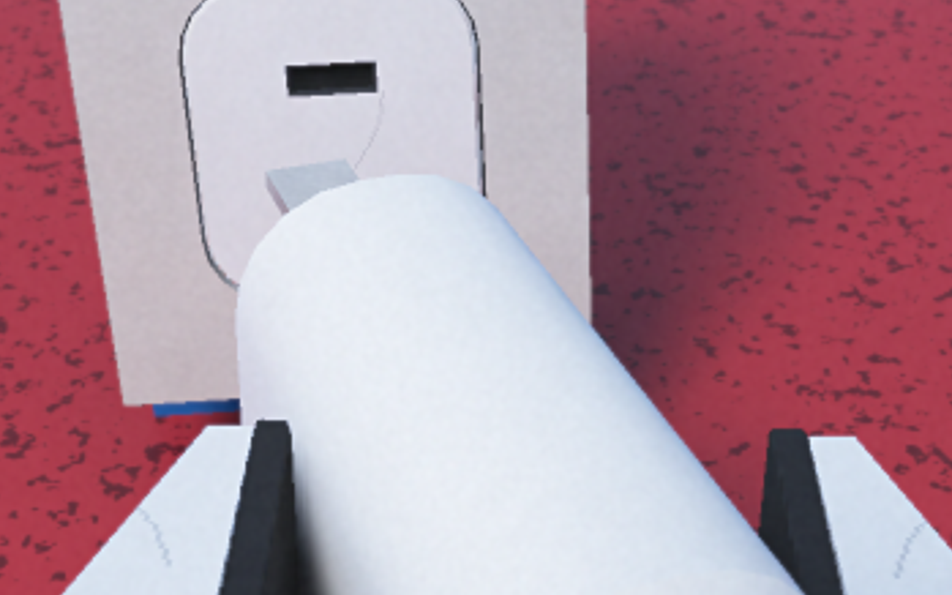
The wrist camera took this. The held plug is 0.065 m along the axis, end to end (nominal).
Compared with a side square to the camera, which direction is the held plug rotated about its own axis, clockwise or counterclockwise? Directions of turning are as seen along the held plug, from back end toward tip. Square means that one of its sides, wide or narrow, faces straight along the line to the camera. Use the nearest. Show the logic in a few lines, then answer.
Across its tip, its midline runs from (268, 250) to (346, 237)
Square to the camera, that would run from (272, 264) to (342, 223)
So it's rolled about 25° clockwise
Final answer: Clockwise

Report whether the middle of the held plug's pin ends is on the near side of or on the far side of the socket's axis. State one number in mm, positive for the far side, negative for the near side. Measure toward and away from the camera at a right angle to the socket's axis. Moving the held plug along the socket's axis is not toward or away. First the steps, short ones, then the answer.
Tip at (307, 243), socket at (337, 145)
Gap along the axis ≈ 18.5 mm
Pushed straight in, it lands at (313, 139)
Its miss has a component of 5.4 px to the near side
Scale that way ≈ 10.31 px/mm
Offset = 5.4 / 10.31 = 0.5 mm
Final answer: -0.5

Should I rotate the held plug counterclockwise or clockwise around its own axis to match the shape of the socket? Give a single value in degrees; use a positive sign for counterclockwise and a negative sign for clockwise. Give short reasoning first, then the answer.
Across its tip, its midline runs from (268, 250) to (346, 237)
Matched to the socket, that would run from (268, 251) to (345, 235)
So it's rolled about 3° clockwise
Final answer: 3

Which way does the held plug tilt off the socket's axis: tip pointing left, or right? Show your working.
Tip at (307, 243)
30 mm back along its center line: (432, 453)
If it were straight, that would be at (293, 470)
The difference has a component of 137.9 px right
At about 15.35 px/mm, that's 137.9 / 15.35 = 9.0 mm
Its back end leans asin(9.0 / 30) = 17° that way, so its tip points left
Final answer: Left

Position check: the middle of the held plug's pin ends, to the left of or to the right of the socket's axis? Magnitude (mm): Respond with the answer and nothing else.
Left, 2.1 mm

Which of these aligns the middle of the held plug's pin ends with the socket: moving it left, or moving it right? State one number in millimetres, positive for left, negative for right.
-2.1

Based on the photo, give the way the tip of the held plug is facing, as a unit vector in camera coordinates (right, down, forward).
[-0.36, -0.45, 0.82]

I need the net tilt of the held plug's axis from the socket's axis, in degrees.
17°
